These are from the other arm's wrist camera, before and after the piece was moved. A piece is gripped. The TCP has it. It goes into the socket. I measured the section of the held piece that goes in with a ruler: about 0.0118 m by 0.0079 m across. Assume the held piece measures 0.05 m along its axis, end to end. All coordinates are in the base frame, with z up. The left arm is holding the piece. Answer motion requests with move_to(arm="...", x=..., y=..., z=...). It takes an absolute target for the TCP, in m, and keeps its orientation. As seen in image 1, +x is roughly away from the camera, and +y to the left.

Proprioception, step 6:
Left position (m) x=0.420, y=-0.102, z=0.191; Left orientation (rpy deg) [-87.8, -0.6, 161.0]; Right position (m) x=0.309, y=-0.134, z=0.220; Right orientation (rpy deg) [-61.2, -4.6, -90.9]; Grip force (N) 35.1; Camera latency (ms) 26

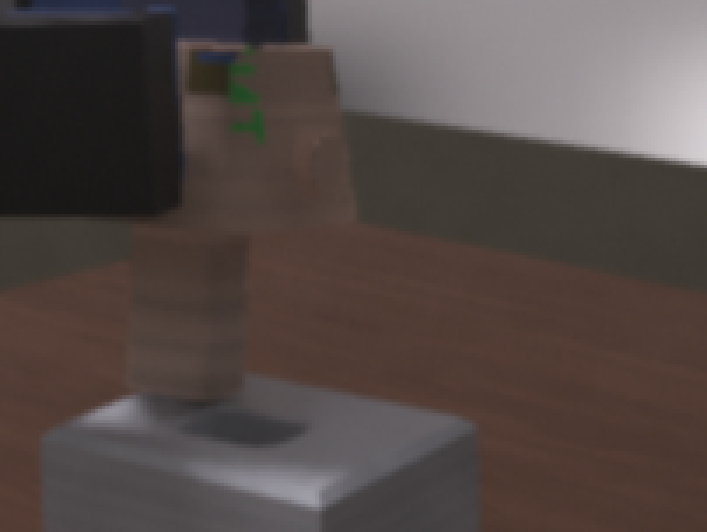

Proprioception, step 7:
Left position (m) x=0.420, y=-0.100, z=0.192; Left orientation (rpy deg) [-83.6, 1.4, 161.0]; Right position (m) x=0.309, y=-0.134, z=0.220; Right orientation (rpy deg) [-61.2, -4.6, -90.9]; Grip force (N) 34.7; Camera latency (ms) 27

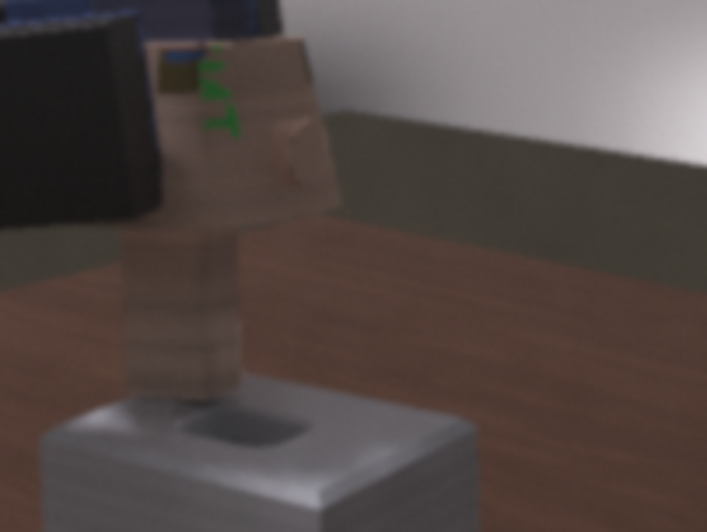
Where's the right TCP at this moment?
x=0.309, y=-0.134, z=0.220

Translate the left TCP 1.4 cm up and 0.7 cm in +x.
move_to(arm="left", x=0.427, y=-0.100, z=0.206)

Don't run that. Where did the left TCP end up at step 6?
x=0.420, y=-0.102, z=0.191
